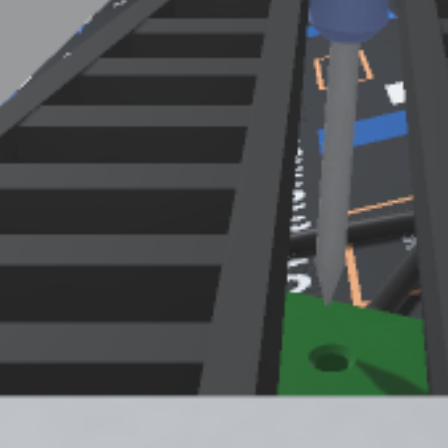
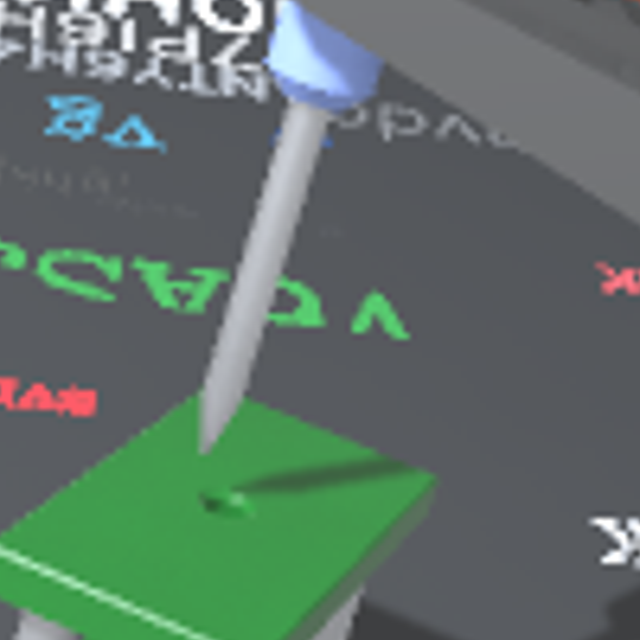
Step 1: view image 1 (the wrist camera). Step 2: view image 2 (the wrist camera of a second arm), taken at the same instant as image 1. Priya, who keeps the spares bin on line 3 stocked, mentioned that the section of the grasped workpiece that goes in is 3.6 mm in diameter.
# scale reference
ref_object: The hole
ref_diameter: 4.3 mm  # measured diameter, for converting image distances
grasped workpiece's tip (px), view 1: x=326, y=304
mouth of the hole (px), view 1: x=331, y=357
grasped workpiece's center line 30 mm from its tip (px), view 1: x=343, y=70
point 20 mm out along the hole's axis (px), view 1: x=332, y=197
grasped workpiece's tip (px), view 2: x=204, y=453
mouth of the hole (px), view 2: x=227, y=503
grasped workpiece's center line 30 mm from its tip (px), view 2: x=298, y=146
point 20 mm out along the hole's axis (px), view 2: x=283, y=310
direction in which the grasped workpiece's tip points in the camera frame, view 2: [-0.29, 0.89, 0.36]
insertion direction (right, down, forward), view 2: [-0.26, 0.87, 0.42]
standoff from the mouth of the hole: 4.8 mm
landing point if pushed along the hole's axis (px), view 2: x=191, y=498
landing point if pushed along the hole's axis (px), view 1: x=326, y=341
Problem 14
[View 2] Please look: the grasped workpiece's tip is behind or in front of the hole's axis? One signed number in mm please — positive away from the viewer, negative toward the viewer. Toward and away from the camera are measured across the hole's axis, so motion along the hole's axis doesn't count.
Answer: -1.0
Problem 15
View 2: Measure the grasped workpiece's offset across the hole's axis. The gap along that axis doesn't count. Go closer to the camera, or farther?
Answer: Farther.
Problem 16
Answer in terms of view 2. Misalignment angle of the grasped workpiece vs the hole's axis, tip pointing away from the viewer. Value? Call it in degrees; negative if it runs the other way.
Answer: -3.7
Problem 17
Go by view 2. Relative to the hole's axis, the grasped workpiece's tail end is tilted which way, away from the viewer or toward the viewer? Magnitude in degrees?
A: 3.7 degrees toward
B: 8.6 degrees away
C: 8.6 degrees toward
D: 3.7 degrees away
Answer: D
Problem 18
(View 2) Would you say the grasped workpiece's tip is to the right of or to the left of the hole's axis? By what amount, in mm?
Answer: left, 3.3 mm
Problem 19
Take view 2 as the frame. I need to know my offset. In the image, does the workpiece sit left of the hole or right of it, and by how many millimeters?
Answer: Left of it, 3.3 mm
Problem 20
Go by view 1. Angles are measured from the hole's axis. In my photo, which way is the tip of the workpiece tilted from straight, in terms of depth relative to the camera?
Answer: Away from the camera
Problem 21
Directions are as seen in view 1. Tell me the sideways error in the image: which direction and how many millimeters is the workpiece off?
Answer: Left, 0.6 mm
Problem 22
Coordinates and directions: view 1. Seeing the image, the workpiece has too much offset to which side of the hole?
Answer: The left
